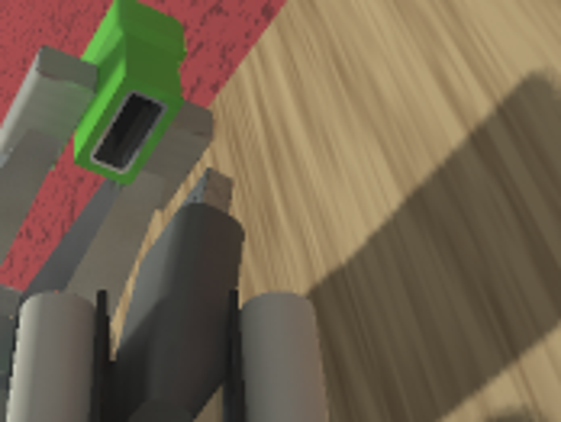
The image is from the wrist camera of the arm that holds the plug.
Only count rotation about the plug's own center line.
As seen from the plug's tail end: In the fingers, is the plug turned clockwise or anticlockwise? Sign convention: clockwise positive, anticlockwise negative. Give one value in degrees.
+28
